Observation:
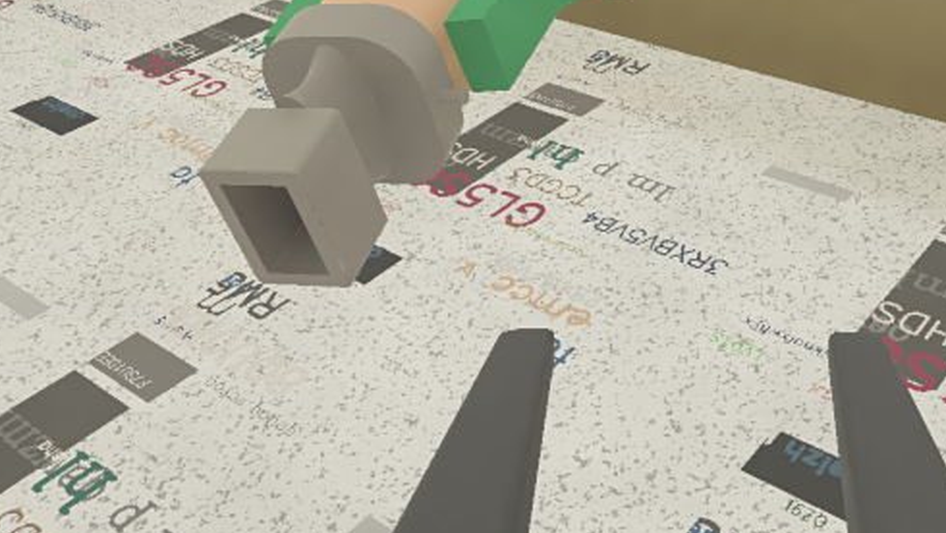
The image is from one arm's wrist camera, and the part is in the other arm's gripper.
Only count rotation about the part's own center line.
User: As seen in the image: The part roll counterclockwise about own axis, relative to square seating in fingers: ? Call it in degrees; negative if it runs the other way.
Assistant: -4.5
